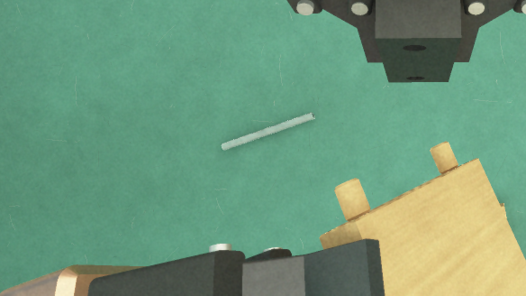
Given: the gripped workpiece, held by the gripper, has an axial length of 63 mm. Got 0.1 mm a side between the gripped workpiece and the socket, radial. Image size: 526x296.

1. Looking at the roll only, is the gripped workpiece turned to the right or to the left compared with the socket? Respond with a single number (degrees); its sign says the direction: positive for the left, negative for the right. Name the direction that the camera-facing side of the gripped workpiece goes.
38
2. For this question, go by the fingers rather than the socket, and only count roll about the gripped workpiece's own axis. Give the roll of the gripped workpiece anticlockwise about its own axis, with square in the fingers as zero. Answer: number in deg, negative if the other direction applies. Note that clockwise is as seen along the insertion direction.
13
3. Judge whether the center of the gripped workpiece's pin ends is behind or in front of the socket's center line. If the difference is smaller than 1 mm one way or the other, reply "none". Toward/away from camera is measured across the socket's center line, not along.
In front
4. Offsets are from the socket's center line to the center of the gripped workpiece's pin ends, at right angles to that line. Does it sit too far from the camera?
No.
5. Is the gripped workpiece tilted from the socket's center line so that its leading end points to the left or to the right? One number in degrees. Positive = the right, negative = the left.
-24
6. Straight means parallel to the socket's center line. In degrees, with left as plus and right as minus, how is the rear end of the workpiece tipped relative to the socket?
-24°
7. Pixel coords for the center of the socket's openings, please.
(415, 65)
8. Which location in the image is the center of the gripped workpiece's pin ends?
(397, 161)
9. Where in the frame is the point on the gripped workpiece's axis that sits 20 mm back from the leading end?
(427, 230)
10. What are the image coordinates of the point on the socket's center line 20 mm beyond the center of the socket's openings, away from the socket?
(415, 128)
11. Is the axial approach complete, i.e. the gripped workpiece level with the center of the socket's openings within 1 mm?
No
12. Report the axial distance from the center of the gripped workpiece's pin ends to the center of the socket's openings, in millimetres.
30.1
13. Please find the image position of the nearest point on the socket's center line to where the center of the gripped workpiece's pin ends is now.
(415, 162)
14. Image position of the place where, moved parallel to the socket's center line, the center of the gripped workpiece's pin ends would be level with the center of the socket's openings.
(398, 56)
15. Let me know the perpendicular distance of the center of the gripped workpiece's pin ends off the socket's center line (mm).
12.8
